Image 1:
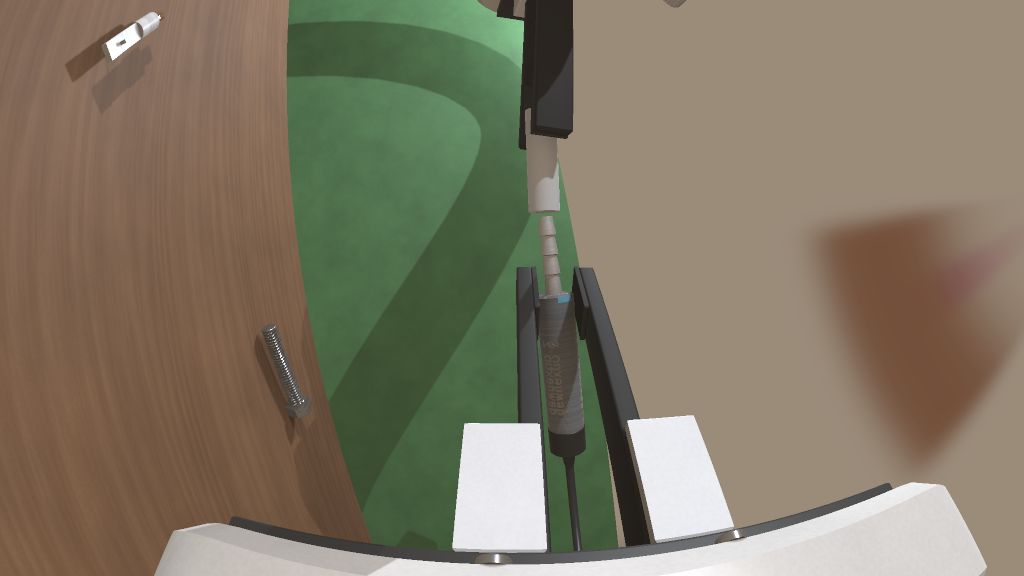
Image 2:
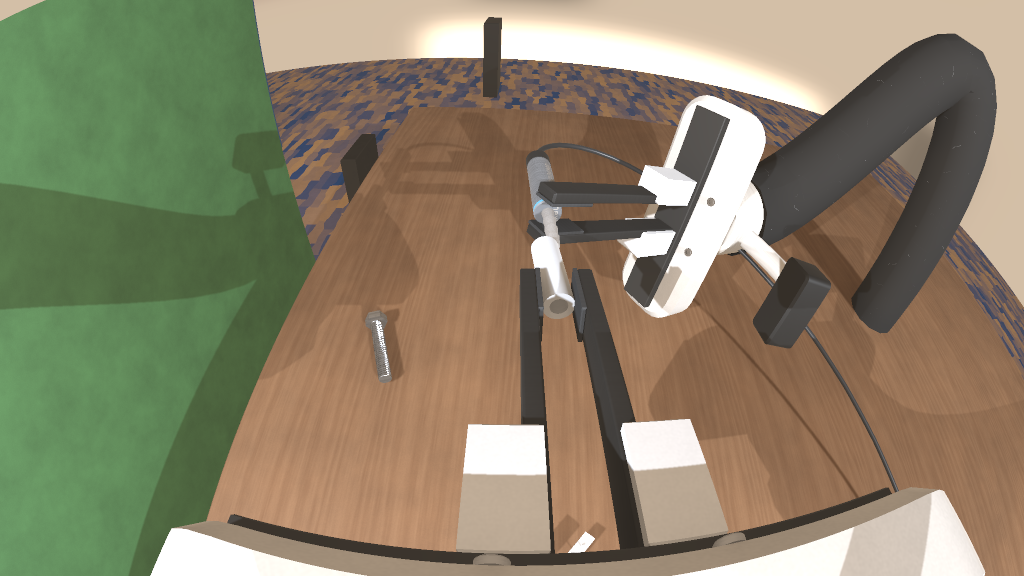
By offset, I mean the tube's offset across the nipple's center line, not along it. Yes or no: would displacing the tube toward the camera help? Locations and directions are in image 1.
Yes

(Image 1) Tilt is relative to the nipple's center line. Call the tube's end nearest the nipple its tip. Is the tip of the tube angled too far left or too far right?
Too far left

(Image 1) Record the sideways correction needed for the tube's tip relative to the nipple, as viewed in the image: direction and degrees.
Right, 4.7°

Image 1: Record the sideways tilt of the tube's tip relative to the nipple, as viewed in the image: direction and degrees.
Left, 4.7°
